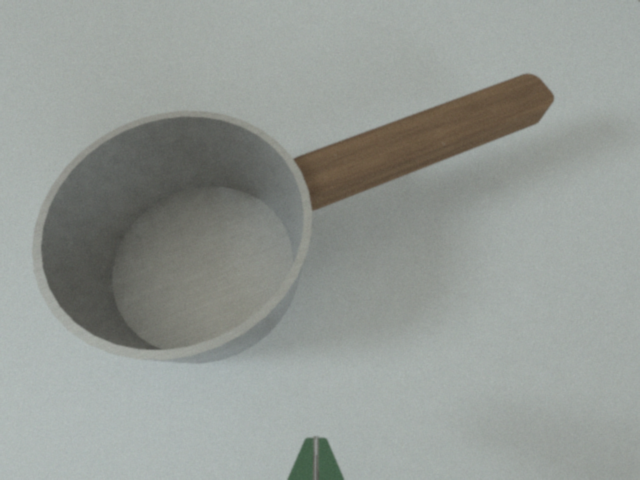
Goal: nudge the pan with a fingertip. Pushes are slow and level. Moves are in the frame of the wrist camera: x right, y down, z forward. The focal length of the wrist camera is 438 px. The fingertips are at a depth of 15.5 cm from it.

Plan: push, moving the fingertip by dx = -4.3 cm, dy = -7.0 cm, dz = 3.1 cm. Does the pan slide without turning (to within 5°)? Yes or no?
Yes

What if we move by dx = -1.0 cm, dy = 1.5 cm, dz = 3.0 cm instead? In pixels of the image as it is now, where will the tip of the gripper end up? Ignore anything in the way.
(292, 448)

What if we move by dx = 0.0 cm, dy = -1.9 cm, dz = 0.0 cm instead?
(316, 390)

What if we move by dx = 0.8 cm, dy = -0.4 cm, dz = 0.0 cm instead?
(340, 433)

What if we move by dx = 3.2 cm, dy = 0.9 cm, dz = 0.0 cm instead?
(406, 468)

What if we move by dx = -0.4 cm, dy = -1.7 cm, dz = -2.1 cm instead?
(302, 419)

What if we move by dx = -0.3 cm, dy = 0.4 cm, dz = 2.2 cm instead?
(308, 428)

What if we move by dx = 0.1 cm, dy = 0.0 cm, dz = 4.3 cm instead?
(318, 399)
